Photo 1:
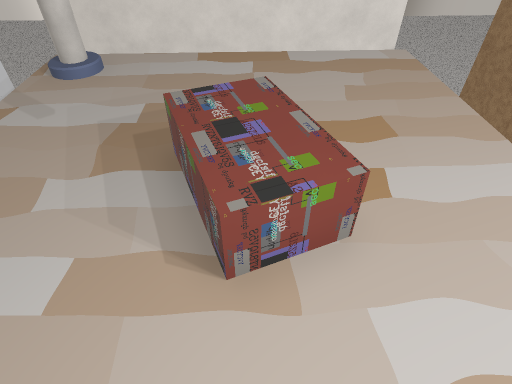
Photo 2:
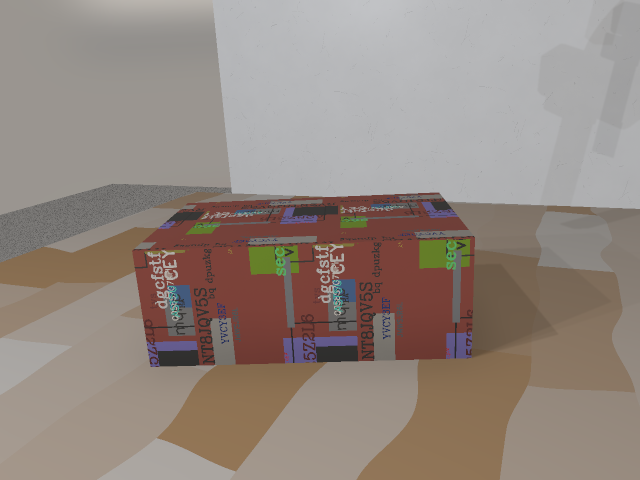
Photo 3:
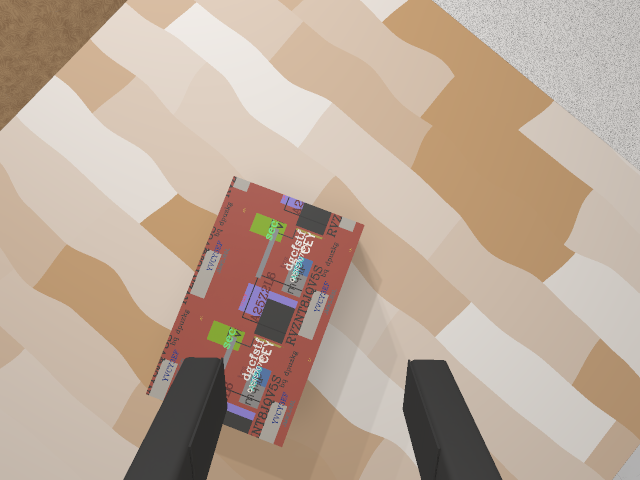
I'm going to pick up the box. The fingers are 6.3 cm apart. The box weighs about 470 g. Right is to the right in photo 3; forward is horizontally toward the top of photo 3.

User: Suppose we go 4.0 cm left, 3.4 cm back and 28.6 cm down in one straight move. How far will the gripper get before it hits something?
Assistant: About 19.7 cm
